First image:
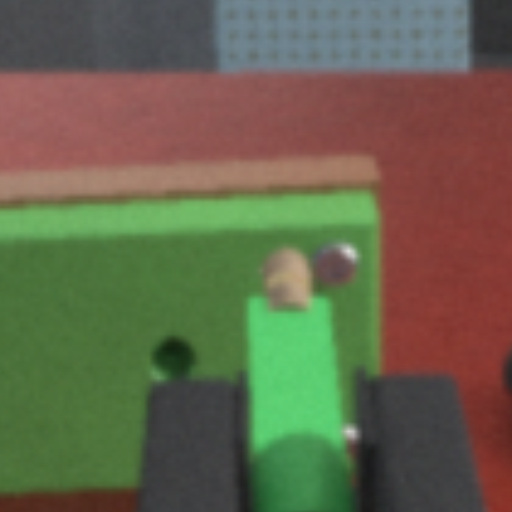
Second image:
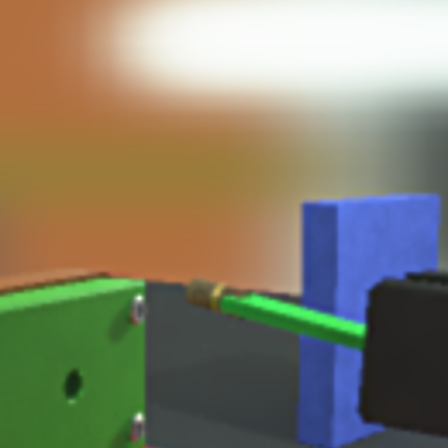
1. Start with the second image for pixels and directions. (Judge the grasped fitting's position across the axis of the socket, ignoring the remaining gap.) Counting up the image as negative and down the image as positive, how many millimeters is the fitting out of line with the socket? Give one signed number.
-20 mm
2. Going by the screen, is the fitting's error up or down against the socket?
The error is up on the screen.
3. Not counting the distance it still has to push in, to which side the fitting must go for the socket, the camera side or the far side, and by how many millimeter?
To the camera side, 10 mm.
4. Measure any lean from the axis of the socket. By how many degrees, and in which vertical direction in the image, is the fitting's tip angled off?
10° up
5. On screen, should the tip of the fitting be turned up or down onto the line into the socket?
down
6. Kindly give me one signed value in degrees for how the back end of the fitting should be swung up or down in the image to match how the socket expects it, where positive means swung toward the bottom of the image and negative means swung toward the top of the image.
-10°
